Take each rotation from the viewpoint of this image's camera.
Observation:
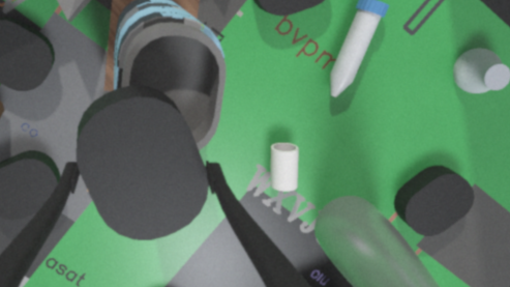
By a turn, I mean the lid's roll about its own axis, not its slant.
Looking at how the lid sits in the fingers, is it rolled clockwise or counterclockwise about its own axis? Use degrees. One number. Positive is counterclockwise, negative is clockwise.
22
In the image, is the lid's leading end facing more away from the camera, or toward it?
Away
